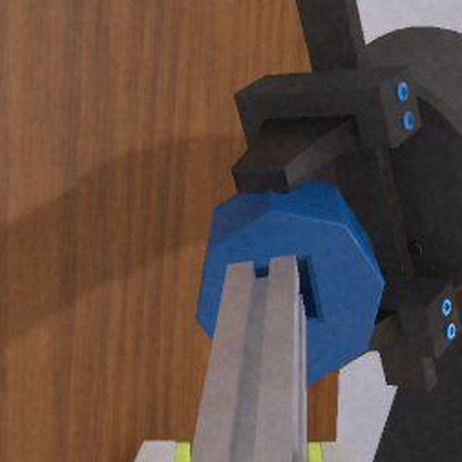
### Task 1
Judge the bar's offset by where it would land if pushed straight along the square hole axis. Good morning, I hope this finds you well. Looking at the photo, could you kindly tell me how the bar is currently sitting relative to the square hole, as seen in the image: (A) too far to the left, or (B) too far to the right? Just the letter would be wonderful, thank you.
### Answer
A
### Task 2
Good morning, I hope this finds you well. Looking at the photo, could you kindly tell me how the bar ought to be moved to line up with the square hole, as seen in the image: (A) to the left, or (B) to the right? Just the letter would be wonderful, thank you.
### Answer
B
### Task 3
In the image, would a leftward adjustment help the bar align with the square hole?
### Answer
No
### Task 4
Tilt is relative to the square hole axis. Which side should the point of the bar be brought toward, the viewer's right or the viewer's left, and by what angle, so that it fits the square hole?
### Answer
The viewer's left, 2°
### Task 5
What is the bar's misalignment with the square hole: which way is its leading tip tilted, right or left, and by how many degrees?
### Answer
Right, 2 degrees
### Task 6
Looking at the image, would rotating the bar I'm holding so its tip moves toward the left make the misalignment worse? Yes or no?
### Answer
No
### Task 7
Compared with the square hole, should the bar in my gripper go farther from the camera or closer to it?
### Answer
It should go farther from the camera.
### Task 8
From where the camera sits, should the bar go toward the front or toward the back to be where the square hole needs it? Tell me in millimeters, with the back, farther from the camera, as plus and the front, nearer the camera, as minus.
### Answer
+8.7 mm
